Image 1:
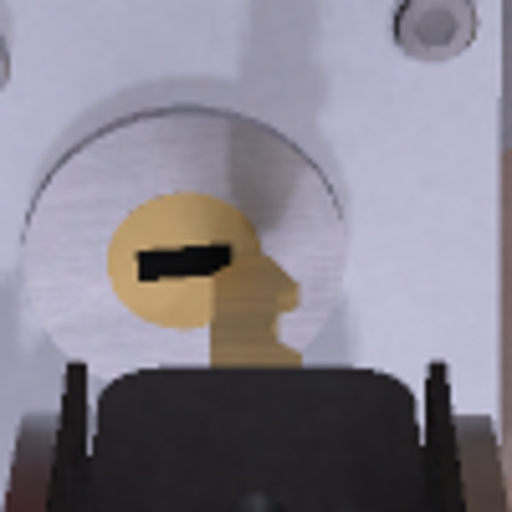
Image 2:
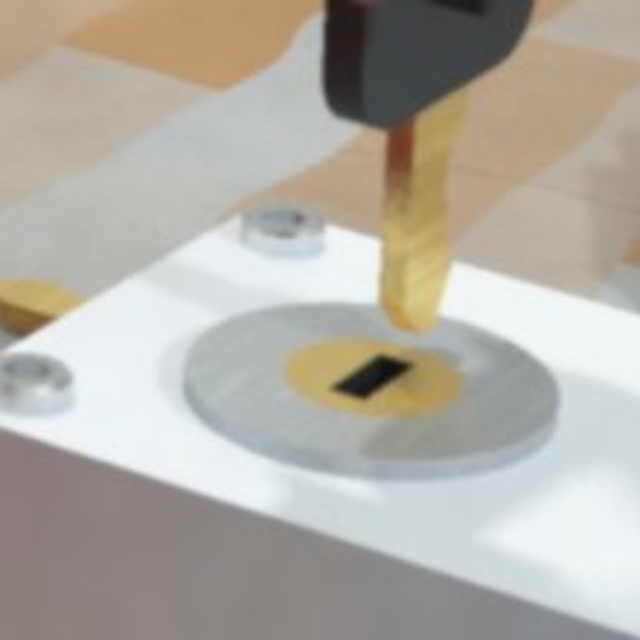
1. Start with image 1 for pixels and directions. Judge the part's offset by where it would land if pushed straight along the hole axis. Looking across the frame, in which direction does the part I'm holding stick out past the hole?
To the right.

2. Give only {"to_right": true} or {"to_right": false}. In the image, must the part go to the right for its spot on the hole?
{"to_right": false}

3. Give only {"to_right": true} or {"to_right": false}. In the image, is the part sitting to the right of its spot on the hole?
{"to_right": true}

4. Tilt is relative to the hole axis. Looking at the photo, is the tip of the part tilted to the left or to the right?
To the right.

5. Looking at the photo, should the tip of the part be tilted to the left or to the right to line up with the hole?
To the left.

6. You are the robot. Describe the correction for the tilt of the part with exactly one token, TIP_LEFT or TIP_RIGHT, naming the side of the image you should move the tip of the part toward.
TIP_LEFT
